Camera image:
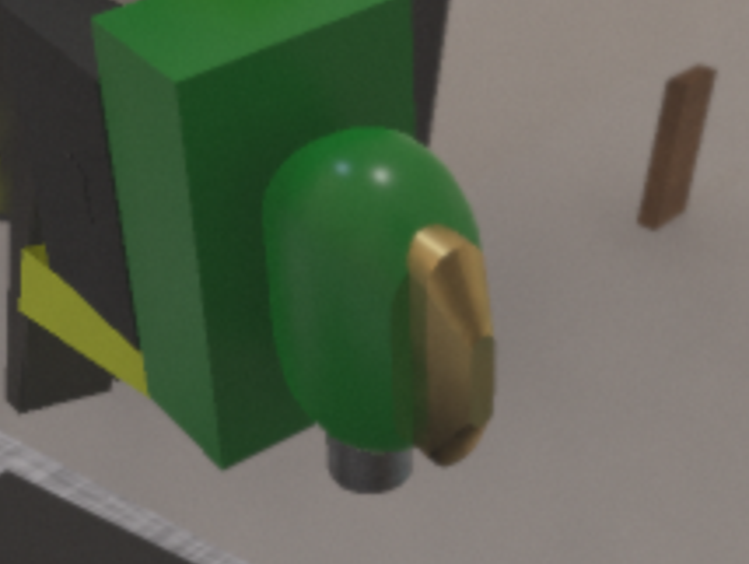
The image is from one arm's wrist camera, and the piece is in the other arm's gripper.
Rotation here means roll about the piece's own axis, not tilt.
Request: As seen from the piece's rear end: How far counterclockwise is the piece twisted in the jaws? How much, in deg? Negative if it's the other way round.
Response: -13
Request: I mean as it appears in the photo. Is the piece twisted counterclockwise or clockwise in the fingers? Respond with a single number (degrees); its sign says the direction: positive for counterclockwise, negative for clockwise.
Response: 13
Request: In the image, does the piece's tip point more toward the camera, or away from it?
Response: Toward
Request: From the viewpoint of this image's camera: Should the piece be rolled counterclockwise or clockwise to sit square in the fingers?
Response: Clockwise
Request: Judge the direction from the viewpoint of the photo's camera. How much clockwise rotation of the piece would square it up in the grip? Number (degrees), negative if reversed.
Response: 13
